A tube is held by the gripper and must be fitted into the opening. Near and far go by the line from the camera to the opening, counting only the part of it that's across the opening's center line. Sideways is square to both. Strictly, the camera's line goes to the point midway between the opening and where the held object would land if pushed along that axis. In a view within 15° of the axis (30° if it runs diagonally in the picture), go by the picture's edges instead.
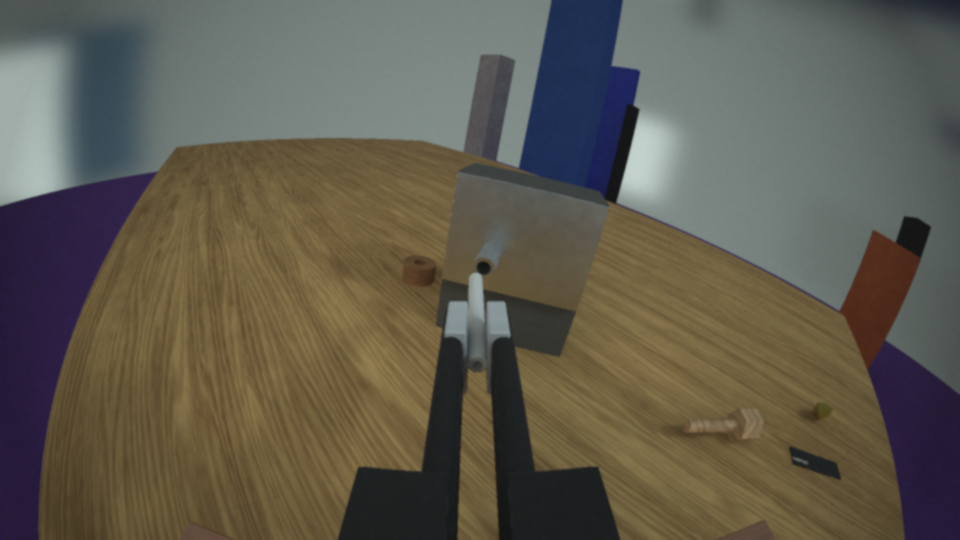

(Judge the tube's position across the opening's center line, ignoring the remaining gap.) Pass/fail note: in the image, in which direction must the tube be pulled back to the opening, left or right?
Right

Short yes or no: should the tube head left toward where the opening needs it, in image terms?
No

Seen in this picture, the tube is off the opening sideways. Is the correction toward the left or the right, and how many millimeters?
Toward the right, 1.2 mm

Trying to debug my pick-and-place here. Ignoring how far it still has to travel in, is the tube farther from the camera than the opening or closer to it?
Closer

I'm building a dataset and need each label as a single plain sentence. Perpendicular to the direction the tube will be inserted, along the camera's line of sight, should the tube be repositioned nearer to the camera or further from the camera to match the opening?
It should be repositioned further from the camera.

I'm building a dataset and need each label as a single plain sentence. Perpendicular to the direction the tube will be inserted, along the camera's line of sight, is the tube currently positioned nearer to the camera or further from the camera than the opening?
It is positioned nearer to the camera.

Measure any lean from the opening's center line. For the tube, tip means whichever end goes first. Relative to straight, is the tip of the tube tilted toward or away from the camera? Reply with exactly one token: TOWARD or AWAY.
AWAY

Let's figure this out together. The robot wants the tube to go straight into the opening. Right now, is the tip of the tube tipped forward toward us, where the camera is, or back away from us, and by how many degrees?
Back away from us, 6 degrees.

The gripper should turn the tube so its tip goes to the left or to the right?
So the tip goes to the right.
